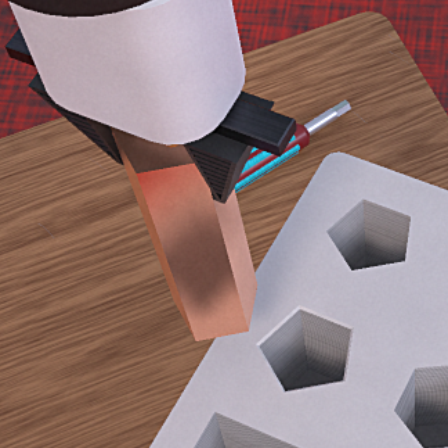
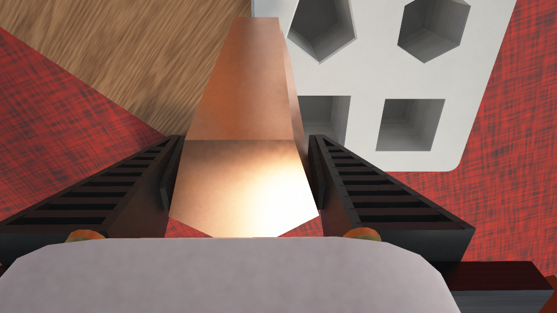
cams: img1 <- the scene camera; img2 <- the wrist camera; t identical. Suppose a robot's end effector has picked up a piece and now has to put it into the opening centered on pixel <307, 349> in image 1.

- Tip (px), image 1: (217, 304)
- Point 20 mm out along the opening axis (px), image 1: (303, 324)
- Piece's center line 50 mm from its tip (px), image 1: (196, 236)
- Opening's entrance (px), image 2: (322, 26)
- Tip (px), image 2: (257, 47)
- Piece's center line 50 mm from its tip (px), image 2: (253, 86)
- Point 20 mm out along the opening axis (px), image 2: (327, 33)
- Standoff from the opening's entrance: 20.7 mm
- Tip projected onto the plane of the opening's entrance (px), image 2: (258, 38)
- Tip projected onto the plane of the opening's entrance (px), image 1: (224, 331)
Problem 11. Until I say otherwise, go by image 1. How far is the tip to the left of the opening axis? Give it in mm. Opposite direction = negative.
30.9
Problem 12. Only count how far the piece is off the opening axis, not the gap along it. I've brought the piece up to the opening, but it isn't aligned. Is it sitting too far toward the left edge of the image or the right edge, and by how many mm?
The left edge, 30.9 mm
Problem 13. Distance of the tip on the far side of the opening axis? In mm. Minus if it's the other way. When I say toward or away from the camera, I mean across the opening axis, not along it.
15.7
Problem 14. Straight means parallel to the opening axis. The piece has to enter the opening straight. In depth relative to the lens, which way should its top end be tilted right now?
Away from the lens
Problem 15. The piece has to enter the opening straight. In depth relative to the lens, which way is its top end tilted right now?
Toward the lens
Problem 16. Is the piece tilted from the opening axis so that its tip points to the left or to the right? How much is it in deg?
Right, 1°
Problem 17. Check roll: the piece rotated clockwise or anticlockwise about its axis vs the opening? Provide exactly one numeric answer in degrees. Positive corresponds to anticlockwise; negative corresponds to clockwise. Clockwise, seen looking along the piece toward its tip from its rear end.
0
